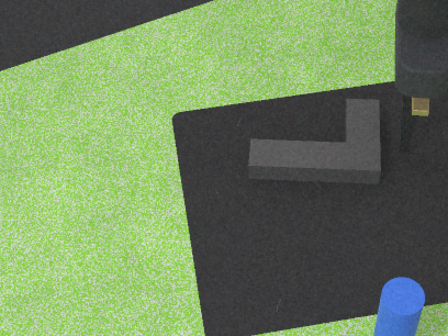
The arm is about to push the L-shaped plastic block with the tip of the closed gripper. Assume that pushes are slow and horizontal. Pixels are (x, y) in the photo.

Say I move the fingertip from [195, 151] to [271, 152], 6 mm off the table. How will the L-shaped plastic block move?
It slides along with almost no turn.
